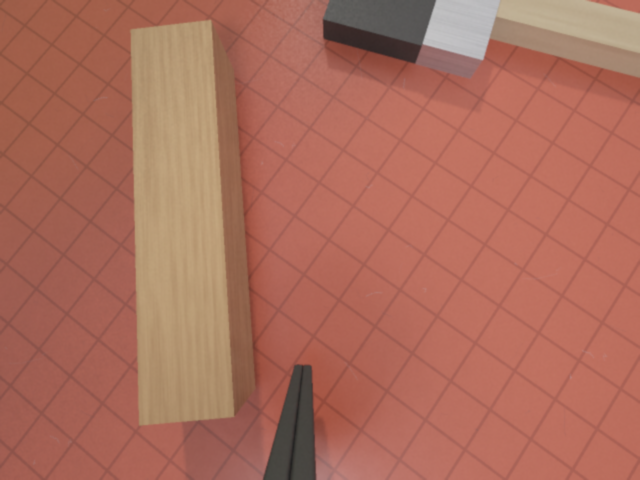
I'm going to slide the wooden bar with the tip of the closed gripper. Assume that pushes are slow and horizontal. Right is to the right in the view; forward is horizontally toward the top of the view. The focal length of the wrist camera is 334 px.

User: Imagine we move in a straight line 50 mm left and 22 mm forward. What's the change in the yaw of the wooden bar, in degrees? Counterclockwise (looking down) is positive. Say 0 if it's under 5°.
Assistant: -21

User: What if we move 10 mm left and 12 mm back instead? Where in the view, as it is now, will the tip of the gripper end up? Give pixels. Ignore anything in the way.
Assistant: [275, 406]
